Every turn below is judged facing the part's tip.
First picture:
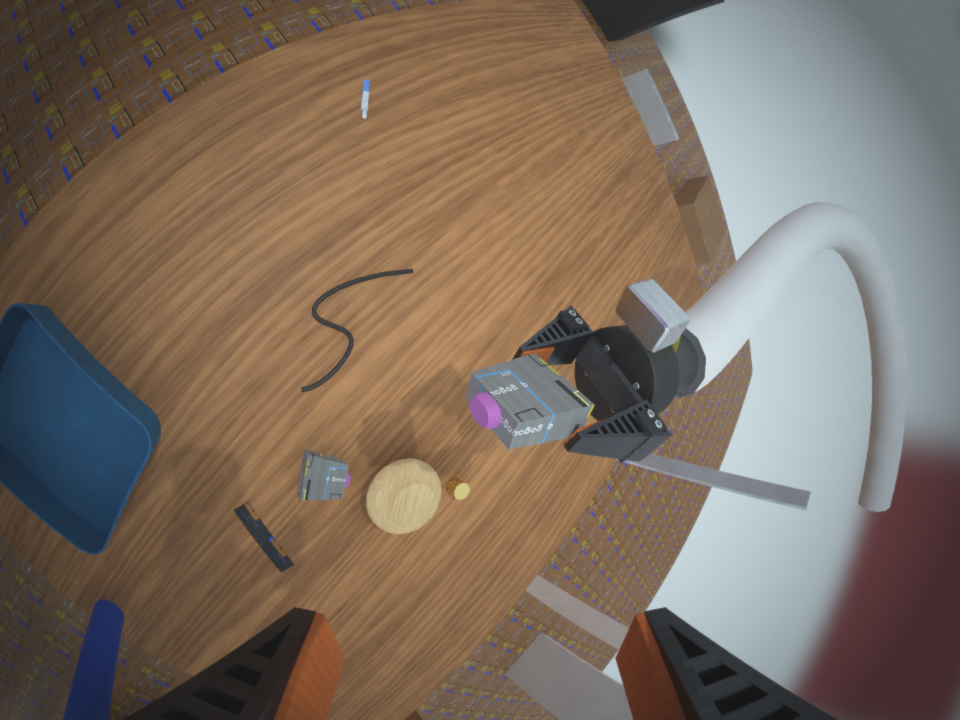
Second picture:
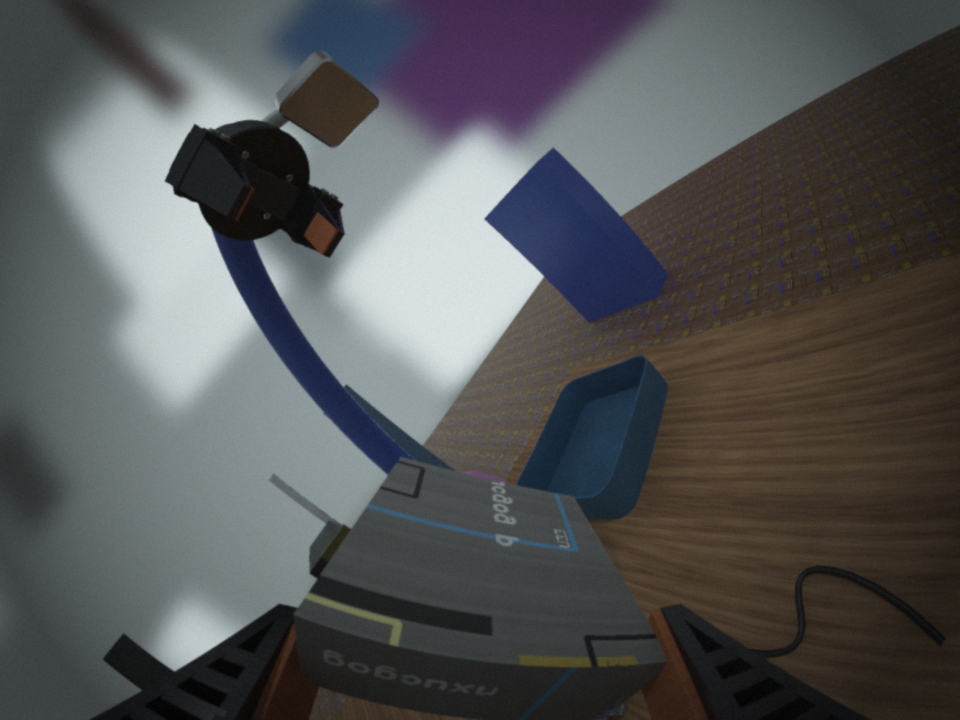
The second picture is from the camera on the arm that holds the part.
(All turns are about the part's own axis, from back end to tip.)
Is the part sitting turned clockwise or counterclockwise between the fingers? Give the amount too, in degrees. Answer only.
16° counterclockwise
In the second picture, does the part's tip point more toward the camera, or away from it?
away
